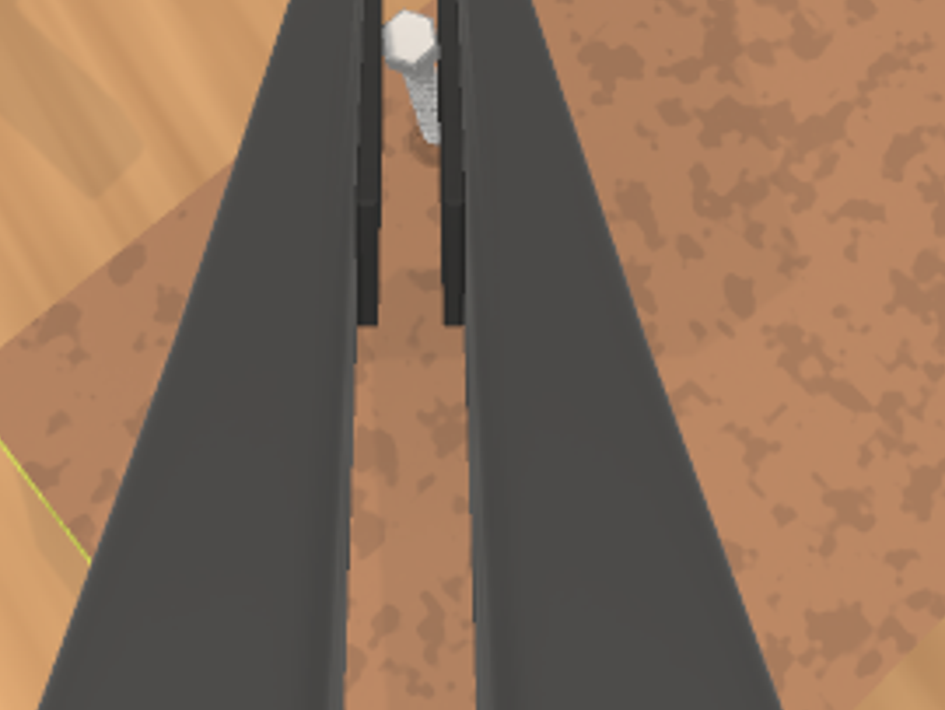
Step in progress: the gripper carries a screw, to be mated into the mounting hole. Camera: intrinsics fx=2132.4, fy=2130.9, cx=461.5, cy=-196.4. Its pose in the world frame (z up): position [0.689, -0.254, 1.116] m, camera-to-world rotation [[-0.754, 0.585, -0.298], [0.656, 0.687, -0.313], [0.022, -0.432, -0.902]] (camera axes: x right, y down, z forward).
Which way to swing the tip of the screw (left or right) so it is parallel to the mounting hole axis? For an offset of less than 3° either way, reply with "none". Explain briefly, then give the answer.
Tip at (437,130)
20 mm back along its center line: (416,63)
If it were straight, that would be at (439,63)
The difference has a component of 23.2 px left
At about 11.42 px/mm, that's 23.2 / 11.42 = 2.0 mm
Its top leans asin(2.0 / 20) = 6° that way, so its tip points right
=> left
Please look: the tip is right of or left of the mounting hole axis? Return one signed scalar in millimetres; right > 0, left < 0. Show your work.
Tip at (437,130), mounting hole at (435,141)
Gap along the axis ≈ 5.5 mm
Pushed straight in, it lands at (436,147)
Its miss has a component of 0.7 px right
Scale that way ≈ 10.16 px/mm
Offset = 0.7 / 10.16 = 0.1 mm
=> 0.1
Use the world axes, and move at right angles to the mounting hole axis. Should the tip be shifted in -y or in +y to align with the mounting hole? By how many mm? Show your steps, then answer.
Move right ≈ -0.1 mm, along [-0.73, 0.68, 0.00]
Move away from the camera ≈ 0.6 mm, along [-0.68, -0.73, 0.00]
y: -0.1 × 0.68 + 0.6 × -0.73 = -0.5 mm
=> 0.5 mm -y
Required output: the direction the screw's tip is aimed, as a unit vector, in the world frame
[-0.08, 0.07, -0.99]
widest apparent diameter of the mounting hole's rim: 42 px
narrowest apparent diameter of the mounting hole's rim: 41 px
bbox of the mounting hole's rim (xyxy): [414, 120, 457, 162]
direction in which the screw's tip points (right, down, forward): [0.08, 0.43, 0.90]
